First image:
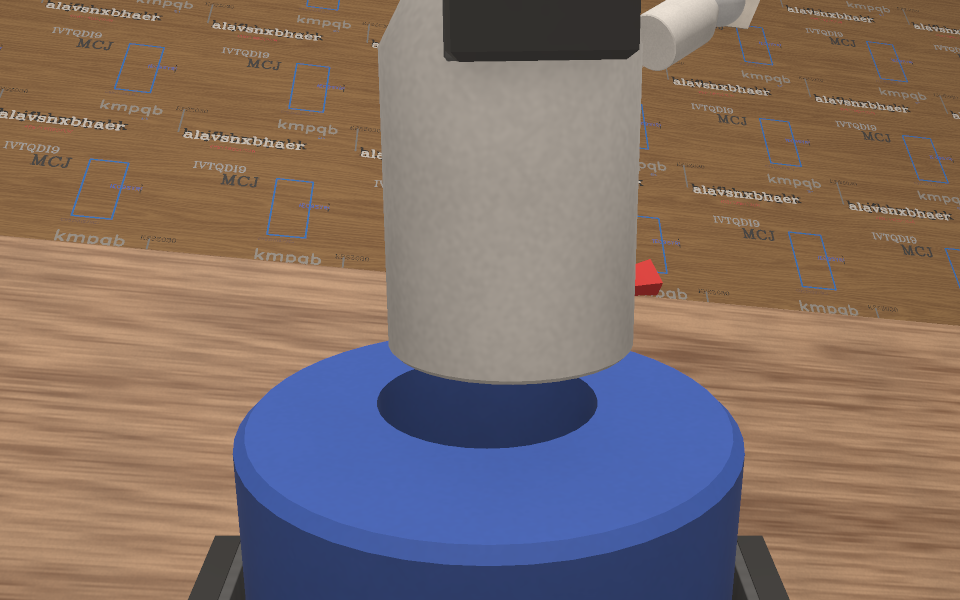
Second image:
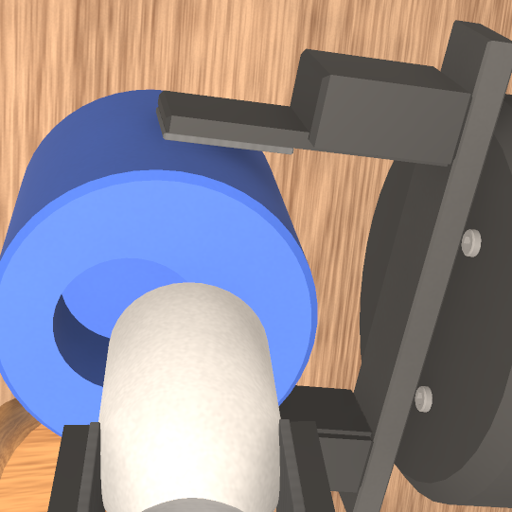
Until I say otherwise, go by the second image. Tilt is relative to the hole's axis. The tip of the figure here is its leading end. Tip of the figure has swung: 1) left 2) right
2

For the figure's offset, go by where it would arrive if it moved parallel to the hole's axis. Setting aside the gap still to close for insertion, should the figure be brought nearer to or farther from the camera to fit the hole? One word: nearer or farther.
farther

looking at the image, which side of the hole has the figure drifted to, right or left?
right

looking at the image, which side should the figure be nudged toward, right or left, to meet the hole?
left

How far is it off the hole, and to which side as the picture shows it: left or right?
9.5 mm to the right
